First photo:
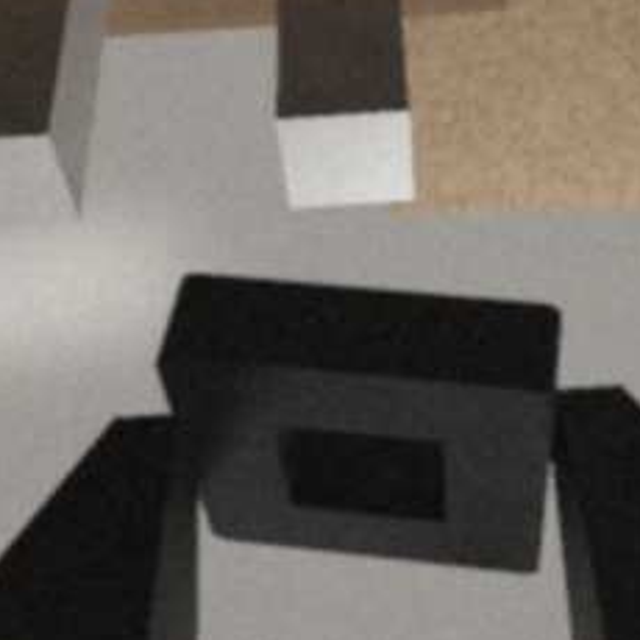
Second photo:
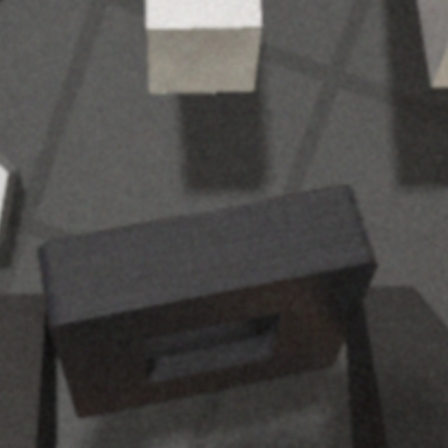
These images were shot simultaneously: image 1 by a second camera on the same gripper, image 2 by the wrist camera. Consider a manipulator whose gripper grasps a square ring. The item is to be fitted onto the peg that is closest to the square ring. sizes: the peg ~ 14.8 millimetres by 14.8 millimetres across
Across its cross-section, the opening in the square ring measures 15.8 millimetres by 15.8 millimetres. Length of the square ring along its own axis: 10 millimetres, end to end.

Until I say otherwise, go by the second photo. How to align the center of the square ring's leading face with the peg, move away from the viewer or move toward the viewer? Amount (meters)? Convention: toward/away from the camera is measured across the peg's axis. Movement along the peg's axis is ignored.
0.000 m

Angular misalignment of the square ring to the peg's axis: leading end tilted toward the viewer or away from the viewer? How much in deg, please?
Toward, 0.7°

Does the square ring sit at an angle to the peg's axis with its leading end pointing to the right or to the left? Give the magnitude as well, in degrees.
Left, 10.9°

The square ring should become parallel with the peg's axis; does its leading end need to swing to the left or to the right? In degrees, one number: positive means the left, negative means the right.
-10.9
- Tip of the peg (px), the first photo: (347, 161)
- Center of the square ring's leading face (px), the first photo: (378, 391)
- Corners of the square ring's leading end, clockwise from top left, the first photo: (177, 268), (564, 302), (545, 494), (232, 461)
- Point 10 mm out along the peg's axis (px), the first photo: (349, 227)
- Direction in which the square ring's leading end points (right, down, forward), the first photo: [0.14, -0.78, 0.60]
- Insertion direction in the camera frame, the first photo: [-0.04, -0.79, 0.61]
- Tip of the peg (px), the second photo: (202, 61)
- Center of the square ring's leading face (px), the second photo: (193, 276)
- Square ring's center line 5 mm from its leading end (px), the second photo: (202, 314)
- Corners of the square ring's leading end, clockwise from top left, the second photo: (33, 242), (354, 180), (314, 302), (65, 352)
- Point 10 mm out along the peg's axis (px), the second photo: (205, 123)
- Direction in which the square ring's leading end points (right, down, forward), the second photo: [-0.20, -0.88, 0.44]
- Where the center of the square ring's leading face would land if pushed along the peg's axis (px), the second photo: (186, 62)
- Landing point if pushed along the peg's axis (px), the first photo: (367, 158)

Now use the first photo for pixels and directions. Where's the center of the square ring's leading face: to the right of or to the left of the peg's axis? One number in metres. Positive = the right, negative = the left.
0.002

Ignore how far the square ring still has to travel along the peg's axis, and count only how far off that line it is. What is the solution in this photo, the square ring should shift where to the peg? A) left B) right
A
